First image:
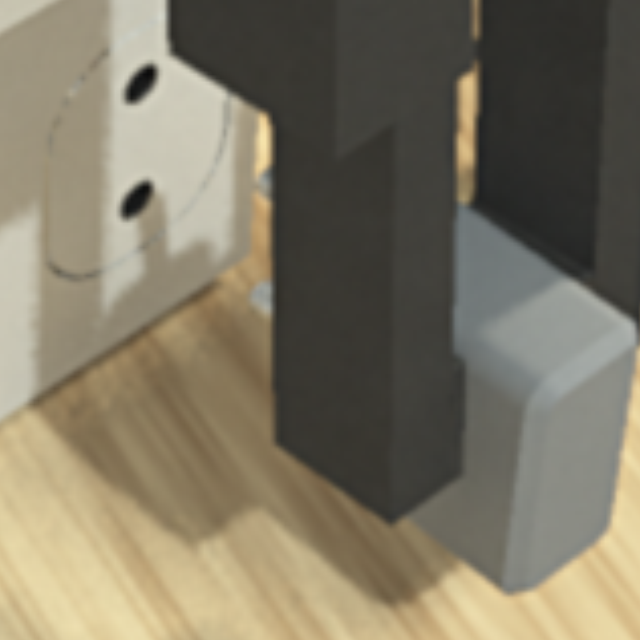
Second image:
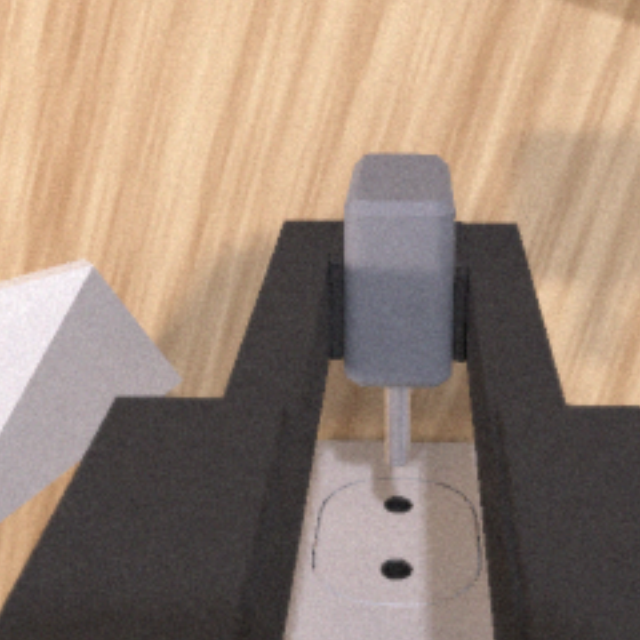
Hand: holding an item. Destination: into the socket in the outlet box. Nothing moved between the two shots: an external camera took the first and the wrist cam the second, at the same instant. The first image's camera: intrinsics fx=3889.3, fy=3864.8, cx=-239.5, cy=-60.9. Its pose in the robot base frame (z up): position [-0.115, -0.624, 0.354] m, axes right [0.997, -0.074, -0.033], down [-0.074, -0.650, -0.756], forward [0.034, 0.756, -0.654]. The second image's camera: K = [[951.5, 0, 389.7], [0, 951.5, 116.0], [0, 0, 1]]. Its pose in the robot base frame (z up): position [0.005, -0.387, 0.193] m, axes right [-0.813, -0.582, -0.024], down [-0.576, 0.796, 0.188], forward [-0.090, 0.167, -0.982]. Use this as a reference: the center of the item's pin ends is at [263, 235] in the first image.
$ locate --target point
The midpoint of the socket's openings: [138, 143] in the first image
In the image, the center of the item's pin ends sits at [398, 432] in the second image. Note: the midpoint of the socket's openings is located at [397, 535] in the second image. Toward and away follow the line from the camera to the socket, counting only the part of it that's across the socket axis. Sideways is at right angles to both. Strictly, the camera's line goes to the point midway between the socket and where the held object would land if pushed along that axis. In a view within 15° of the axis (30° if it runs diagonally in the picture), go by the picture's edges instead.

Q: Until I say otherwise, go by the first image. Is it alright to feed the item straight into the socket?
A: Yes. It's lined up and straight, so slide it straight in.
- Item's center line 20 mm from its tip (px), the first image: [391, 330]
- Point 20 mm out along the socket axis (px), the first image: [259, 233]
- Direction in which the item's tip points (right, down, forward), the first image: [-0.63, -0.48, 0.60]
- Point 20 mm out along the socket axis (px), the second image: [398, 435]
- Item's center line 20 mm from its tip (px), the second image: [399, 328]
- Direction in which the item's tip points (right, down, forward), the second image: [-0.01, 0.98, 0.20]
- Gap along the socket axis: 20.5 mm
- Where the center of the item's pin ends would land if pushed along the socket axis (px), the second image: [397, 535]
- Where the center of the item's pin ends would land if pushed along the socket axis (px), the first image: [138, 143]
